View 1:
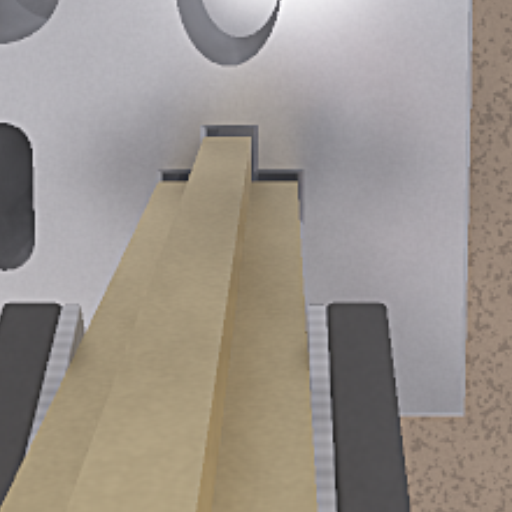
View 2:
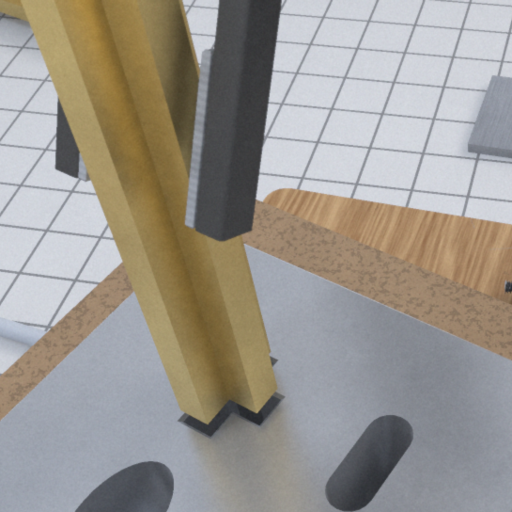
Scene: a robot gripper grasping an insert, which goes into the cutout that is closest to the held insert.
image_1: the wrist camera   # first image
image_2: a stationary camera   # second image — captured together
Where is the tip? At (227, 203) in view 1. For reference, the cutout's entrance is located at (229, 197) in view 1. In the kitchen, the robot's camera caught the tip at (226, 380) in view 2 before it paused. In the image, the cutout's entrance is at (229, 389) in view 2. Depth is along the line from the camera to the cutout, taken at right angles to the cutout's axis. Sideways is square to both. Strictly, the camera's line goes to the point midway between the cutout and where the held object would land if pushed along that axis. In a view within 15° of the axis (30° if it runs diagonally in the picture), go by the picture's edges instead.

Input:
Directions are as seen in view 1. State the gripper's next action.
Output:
It's lined up and straight, so push it straight in.
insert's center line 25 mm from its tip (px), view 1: (218, 253)
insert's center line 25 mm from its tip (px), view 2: (204, 310)
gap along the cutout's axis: 3.7 mm
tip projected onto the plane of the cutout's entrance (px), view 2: (229, 389)
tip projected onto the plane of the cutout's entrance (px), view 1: (229, 197)
